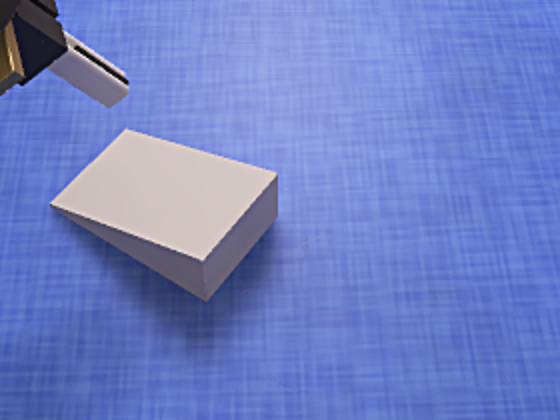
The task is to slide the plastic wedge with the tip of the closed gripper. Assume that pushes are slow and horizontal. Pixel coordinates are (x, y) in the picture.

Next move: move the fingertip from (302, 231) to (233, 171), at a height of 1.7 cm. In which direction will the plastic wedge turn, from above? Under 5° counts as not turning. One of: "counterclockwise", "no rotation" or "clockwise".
counterclockwise
